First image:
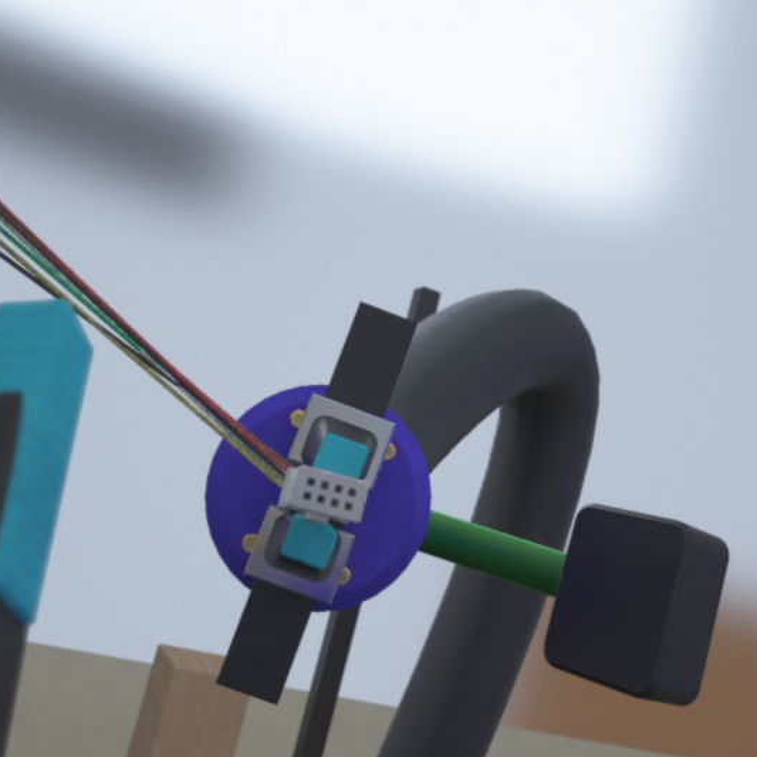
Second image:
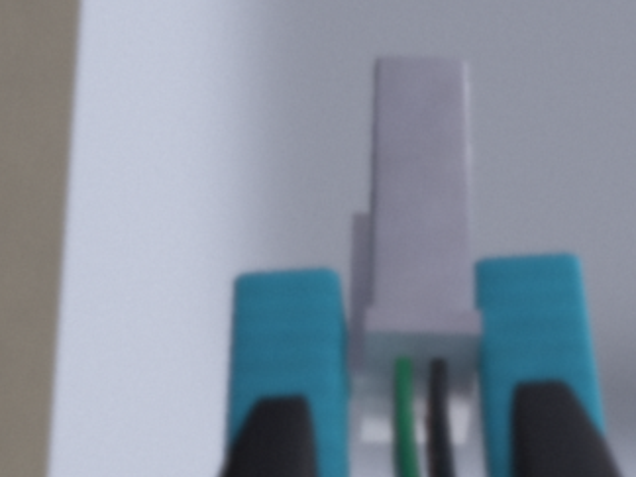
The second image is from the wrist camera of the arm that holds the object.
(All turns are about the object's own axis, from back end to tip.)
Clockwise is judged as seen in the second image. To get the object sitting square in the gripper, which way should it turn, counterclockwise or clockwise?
Counterclockwise

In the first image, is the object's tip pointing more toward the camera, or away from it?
Toward

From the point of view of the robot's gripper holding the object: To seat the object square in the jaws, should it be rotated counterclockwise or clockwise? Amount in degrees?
6° counterclockwise

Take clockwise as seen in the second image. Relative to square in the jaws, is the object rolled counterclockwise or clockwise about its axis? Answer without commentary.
Clockwise
